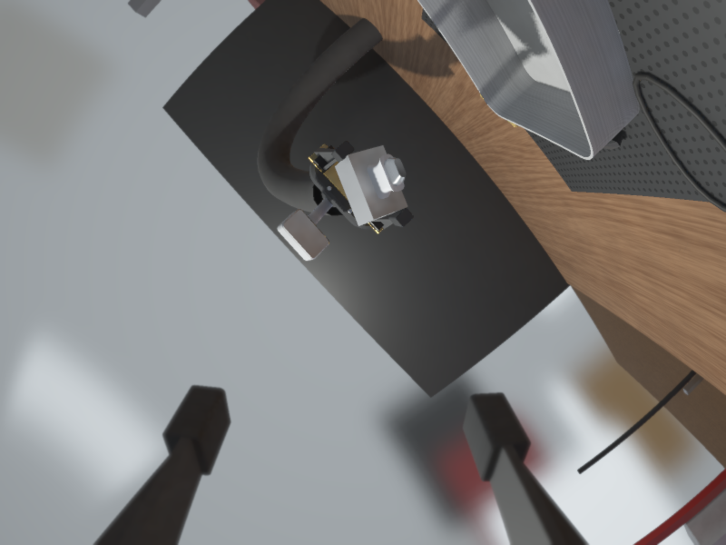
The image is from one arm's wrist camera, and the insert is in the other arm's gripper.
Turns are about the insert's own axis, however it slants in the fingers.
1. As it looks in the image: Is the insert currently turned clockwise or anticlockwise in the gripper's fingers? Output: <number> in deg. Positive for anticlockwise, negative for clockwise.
-24

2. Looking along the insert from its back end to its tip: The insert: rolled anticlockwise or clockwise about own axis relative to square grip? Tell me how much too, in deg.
Anticlockwise, 24 deg

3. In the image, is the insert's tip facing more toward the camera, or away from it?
Toward
